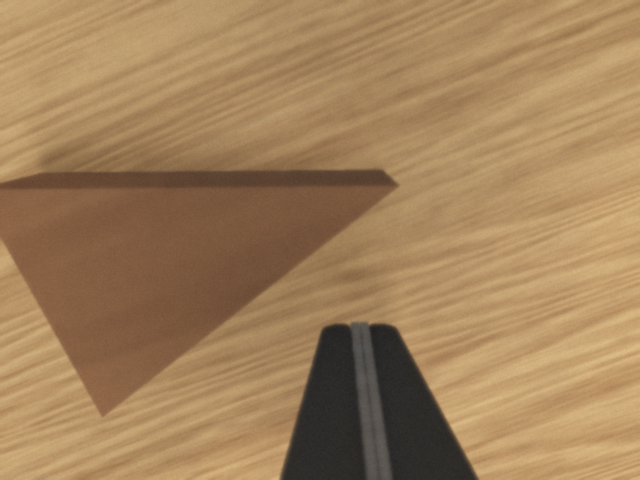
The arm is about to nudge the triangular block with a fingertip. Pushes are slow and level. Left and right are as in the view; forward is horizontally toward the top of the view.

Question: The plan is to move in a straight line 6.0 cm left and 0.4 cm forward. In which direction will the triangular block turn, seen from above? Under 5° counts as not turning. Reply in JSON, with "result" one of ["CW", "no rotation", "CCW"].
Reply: {"result": "CW"}
